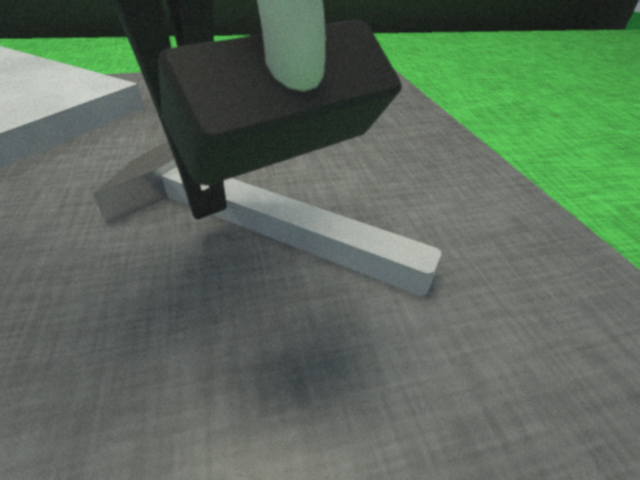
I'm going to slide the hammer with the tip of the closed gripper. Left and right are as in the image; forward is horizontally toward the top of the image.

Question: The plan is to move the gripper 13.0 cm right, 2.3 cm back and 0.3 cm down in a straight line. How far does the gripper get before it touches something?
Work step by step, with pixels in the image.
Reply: Path of the gripper's tip: (210, 213) to (452, 249)
Height above the table: 1.2 cm to 0.9 cm
After 0.4 cm, a finger hits the hammer at (231, 201).
Answer: About 0.4 cm
